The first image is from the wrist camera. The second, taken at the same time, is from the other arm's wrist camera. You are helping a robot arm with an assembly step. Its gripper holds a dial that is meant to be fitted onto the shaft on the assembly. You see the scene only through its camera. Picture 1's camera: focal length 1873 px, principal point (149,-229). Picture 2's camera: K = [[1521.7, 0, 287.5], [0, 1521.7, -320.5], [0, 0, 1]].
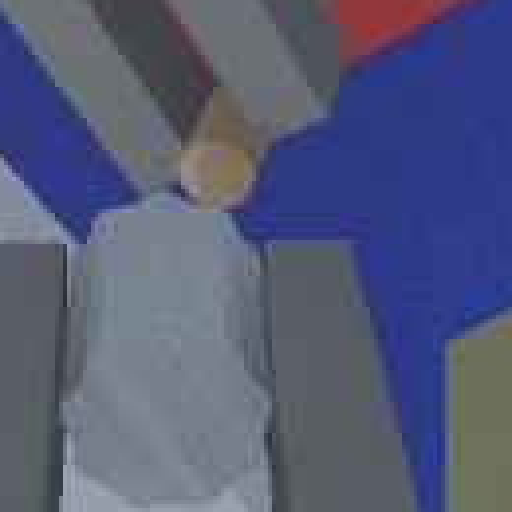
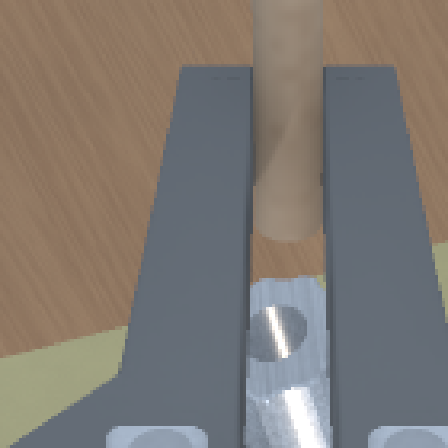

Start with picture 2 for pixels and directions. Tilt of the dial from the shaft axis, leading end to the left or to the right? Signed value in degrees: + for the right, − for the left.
-13
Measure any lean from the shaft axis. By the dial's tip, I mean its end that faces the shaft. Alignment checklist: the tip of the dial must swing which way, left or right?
right
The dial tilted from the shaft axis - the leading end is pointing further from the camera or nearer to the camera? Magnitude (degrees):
8 degrees nearer
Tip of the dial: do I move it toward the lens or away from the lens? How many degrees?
Away from the lens, 8°
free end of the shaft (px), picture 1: (216,174)
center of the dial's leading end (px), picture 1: (165,272)
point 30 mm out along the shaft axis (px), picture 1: (124,383)
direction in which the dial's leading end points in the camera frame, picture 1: [0.00, -0.33, 0.94]
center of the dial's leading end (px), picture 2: (274,333)
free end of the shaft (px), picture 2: (288,220)
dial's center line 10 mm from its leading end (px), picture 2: (296,400)
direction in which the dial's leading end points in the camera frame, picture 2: [-0.23, -0.89, -0.39]
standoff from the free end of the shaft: 13.9 mm
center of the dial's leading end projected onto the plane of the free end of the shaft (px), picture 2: (273,217)
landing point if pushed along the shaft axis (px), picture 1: (204,184)
